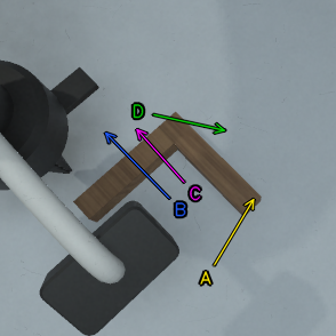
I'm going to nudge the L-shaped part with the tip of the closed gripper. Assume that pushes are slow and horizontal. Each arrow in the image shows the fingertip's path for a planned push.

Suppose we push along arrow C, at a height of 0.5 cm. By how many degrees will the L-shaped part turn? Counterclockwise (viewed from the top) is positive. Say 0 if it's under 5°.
0
